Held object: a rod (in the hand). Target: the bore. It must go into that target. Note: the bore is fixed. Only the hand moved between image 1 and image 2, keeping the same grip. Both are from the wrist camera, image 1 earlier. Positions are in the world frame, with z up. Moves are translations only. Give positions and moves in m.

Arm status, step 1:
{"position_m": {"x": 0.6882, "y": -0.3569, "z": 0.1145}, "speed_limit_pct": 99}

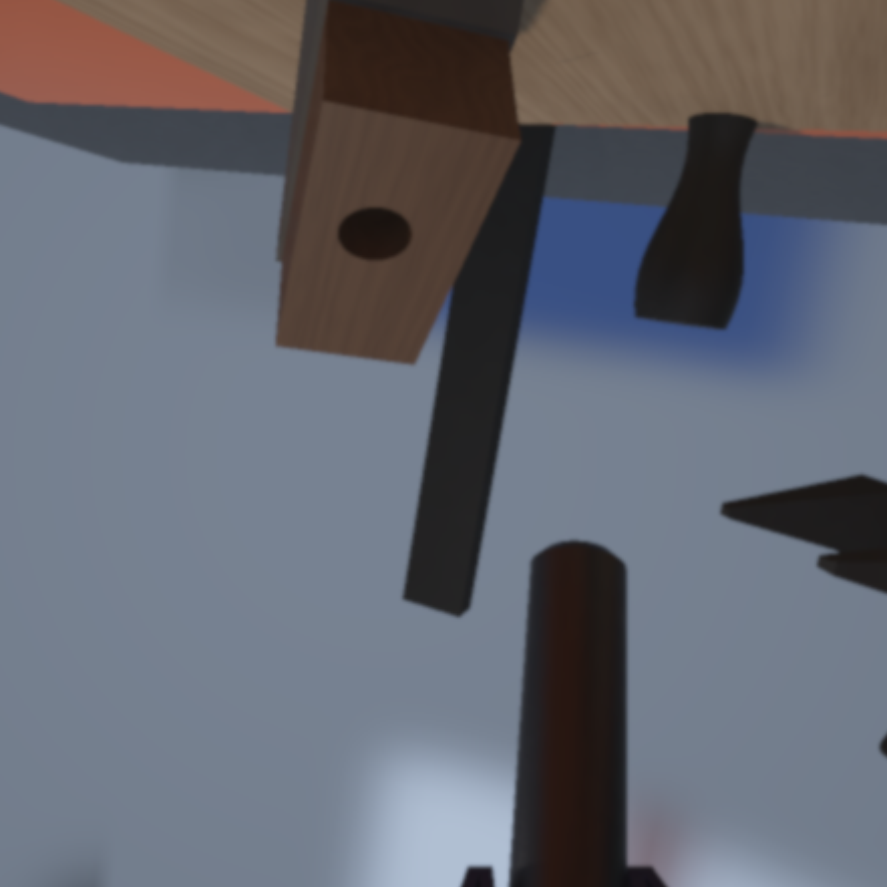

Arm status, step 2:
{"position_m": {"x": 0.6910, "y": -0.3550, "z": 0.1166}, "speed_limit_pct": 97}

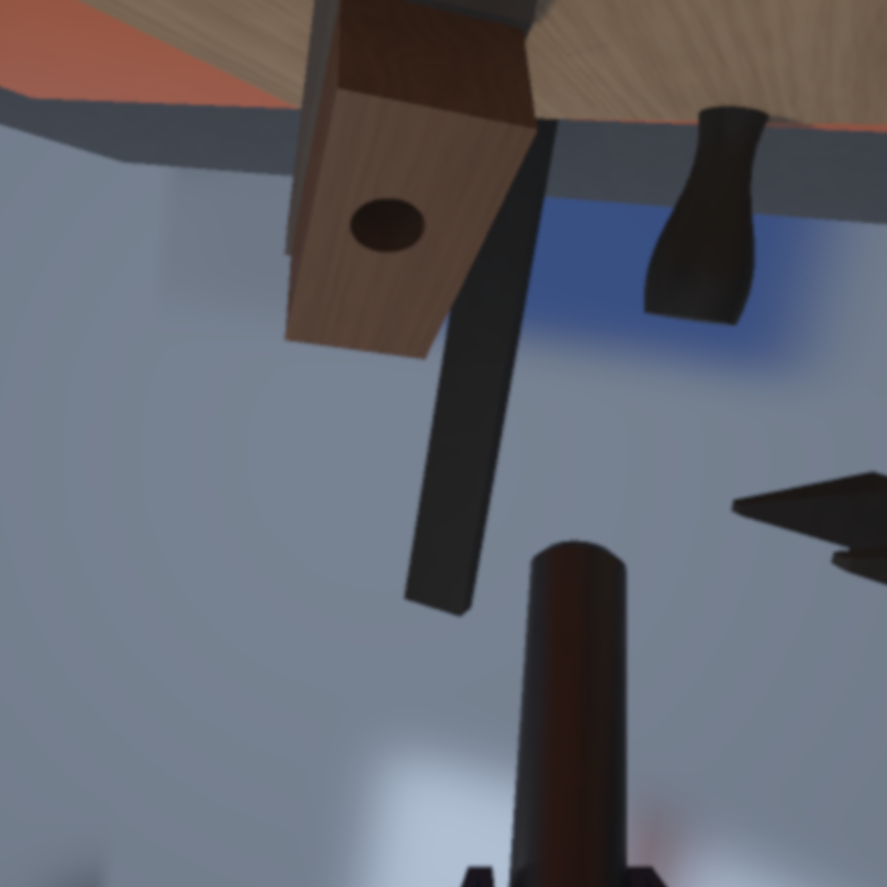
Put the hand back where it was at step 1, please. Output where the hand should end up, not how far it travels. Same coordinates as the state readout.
{"x": 0.6882, "y": -0.3569, "z": 0.1145}
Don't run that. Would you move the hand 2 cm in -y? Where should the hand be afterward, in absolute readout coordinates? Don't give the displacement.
{"x": 0.6910, "y": -0.3750, "z": 0.1166}
